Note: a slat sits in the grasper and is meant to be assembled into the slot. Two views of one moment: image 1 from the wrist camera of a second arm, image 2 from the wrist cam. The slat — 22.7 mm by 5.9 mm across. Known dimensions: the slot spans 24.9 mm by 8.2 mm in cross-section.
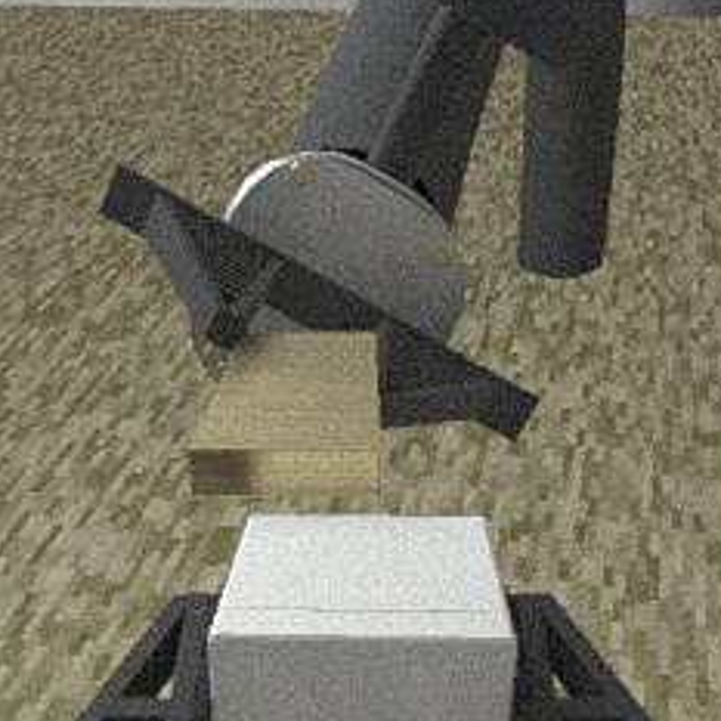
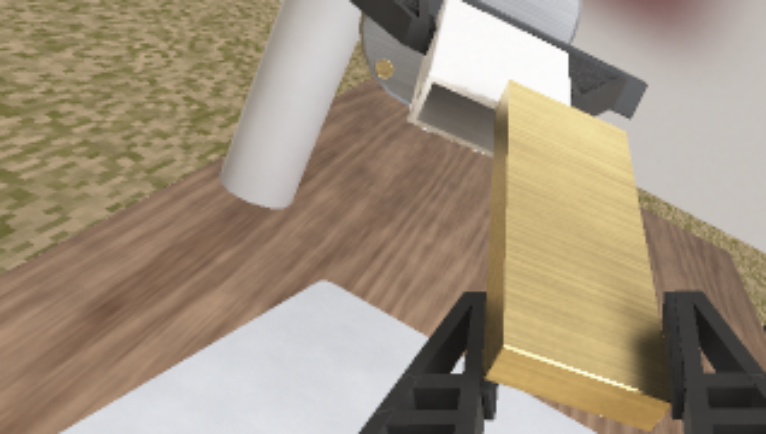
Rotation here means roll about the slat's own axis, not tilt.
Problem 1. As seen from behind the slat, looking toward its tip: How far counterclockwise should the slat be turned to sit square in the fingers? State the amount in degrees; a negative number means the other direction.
28

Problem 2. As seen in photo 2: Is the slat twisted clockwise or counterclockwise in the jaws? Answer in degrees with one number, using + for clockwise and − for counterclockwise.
28

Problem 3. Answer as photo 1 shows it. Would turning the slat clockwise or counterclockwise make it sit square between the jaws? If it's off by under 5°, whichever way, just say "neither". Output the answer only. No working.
clockwise
